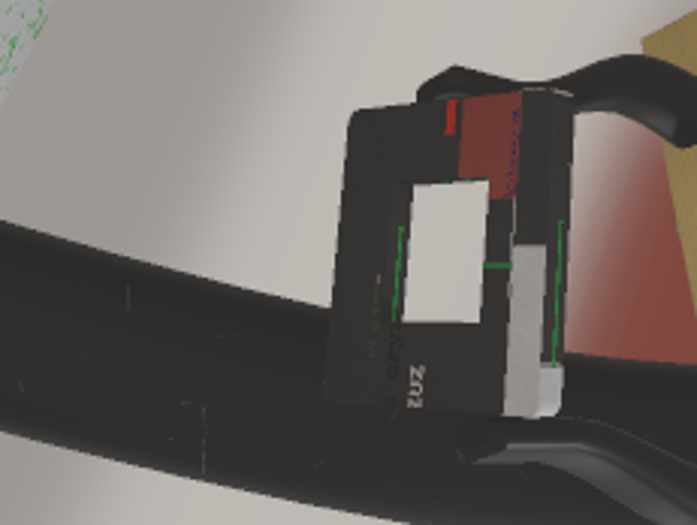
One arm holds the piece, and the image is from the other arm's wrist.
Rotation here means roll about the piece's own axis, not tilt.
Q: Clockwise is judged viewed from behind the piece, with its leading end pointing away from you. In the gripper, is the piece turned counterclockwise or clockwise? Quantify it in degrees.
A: Counterclockwise, 17°
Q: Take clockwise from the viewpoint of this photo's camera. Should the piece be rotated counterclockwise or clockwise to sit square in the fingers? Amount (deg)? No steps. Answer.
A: Counterclockwise, 17°
